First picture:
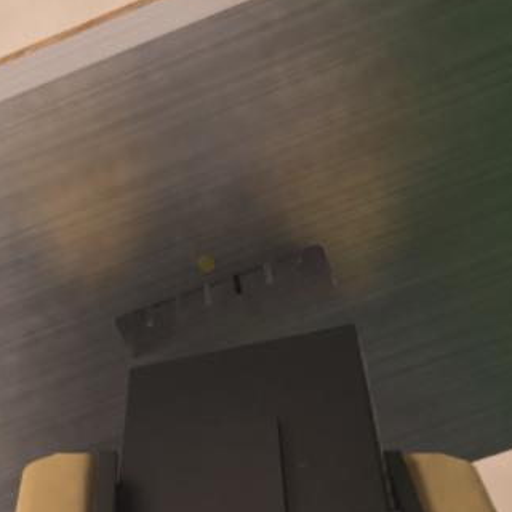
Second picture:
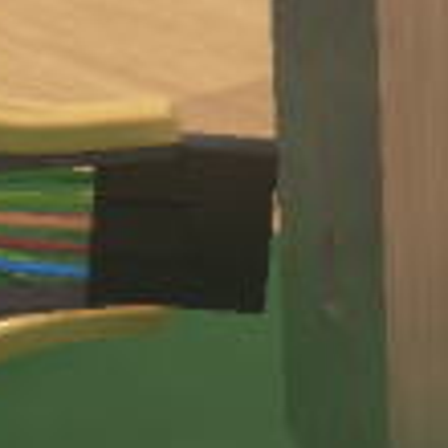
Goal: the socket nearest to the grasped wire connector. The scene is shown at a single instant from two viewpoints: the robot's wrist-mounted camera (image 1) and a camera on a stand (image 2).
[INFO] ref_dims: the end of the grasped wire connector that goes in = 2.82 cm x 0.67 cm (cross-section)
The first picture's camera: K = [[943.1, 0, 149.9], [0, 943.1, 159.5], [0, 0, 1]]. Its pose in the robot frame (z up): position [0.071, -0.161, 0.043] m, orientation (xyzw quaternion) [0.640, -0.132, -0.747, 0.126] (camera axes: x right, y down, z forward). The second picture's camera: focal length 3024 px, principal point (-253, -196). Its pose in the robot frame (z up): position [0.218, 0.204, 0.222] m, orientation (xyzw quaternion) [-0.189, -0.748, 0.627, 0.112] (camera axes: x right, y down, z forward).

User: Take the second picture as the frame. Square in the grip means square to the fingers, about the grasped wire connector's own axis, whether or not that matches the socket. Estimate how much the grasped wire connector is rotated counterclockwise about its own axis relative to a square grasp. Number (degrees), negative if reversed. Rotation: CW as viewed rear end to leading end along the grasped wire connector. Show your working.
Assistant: Across its leading end, its midline runs from (263, 307) to (278, 145)
Square in the fingers, that would run from (262, 291) to (279, 159)
So it's rolled about 18° counterclockwise
=> 18
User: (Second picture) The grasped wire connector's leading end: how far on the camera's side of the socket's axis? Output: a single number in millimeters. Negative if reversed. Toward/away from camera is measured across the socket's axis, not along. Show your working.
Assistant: The second picture: leading end at (270, 226), socket at (327, 228)
The first picture: leading end at (245, 364), socket at (224, 303)
Let g be the gap along the axis, d the offset away from the second picture's camera, and s the offset downward in the second picture
s ≈ -1.0 mm
In the second picture it looks 8.9 mm out along the axis: 0.98 g + 0.21 d = 8.9
In the first picture it looks 7.6 mm out along the axis: 0.51 g + 0.71 d - 0.48 s = 7.6
Solving: g = 8.2 mm, d = 4.1 mm
=> -4.1
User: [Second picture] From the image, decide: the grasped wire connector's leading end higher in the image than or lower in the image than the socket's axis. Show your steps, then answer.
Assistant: Leading end at (270, 226), socket at (327, 228)
Gap along the axis ≈ 8.2 mm
Pushed straight in, it lands at (321, 222)
Its miss has a component of 6.3 px up in the image
Scale that way ≈ 6.35 px/mm
Offset = 6.3 / 6.35 = 1.0 mm
=> higher
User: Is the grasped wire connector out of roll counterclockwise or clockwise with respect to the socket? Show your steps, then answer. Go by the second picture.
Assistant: Across its leading end, its midline runs from (263, 307) to (278, 145)
Matched to the socket, that would run from (264, 310) to (277, 142)
So it's rolled about 5° clockwise
=> clockwise
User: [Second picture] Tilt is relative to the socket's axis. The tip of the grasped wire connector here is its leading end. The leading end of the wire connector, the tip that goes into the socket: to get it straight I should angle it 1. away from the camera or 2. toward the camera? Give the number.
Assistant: 1
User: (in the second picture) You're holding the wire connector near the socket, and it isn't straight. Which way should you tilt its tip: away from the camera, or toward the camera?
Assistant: away
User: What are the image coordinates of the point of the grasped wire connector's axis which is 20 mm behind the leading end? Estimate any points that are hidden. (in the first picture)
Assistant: (252, 501)
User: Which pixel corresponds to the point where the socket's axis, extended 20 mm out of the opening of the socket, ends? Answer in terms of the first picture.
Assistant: (237, 396)
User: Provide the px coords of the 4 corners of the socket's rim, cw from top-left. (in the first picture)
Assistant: (112, 318), (320, 242), (338, 287), (133, 360)
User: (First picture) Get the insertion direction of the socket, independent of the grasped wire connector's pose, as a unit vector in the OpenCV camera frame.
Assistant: [0.00, -0.37, 0.93]
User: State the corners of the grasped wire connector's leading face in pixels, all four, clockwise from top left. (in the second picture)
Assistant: (276, 137), (279, 153), (264, 316), (262, 298)
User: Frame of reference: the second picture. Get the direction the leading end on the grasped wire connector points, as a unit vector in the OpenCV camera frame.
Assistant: [0.99, 0.06, -0.09]
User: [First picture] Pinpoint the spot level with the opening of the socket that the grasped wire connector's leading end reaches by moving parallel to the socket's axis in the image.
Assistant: (239, 328)
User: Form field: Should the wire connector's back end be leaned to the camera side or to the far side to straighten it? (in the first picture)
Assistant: The back end should be leaned 10° to the camera side.
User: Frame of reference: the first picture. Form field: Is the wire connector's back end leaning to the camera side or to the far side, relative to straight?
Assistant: The back end leans 10° to the far side.
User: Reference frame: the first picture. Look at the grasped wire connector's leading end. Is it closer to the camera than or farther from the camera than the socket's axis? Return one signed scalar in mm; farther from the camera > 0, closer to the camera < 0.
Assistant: 4.0
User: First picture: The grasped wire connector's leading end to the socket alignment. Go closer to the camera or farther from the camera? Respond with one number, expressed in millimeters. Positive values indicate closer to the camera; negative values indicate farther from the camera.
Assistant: 4.0
